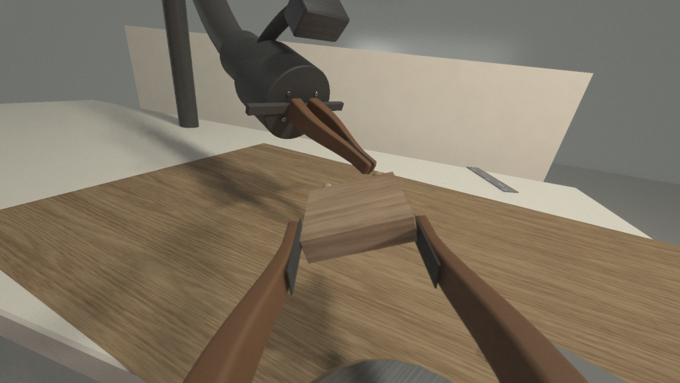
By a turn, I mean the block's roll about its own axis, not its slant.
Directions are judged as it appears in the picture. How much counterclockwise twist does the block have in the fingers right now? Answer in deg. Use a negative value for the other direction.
12
